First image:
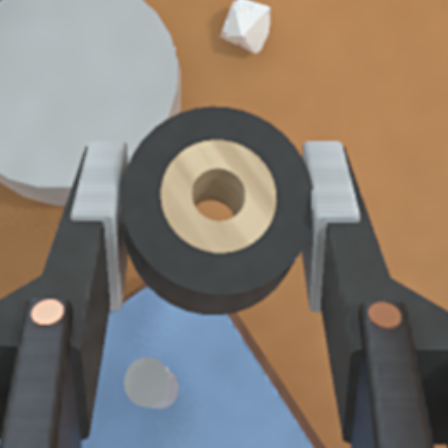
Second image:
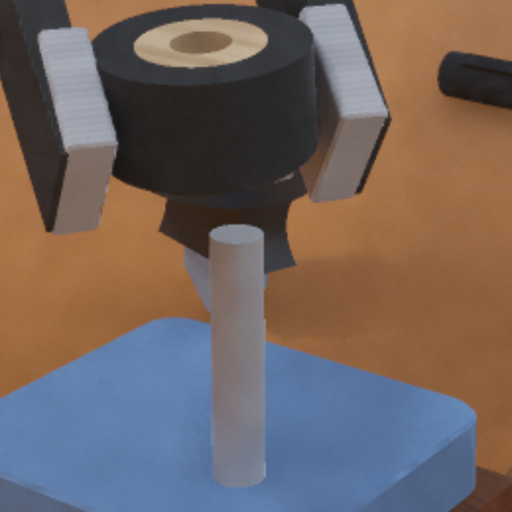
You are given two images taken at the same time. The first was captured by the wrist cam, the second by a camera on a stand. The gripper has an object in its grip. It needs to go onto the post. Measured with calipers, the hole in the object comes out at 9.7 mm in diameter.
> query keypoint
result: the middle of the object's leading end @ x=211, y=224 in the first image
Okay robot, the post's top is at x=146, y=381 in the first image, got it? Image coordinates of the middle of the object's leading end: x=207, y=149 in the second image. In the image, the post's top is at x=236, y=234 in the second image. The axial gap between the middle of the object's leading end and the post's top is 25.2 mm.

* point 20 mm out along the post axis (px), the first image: x=138, y=377
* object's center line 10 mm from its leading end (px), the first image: x=215, y=208

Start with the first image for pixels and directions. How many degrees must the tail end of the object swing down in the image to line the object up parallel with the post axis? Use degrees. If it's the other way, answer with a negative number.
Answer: 5.0

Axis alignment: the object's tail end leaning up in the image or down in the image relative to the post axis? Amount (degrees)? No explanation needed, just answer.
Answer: up, 5.0 degrees
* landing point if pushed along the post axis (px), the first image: x=211, y=248

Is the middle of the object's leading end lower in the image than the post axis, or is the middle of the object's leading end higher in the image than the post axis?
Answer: higher

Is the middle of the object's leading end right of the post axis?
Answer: yes

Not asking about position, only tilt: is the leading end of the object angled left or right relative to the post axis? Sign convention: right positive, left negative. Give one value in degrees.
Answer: -4.6

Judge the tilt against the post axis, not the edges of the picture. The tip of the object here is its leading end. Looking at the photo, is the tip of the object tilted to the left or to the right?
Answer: To the left.
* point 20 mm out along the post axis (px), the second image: x=235, y=123
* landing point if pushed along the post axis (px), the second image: x=209, y=302

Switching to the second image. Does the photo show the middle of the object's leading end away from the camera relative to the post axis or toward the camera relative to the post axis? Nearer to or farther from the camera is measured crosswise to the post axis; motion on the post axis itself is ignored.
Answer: toward
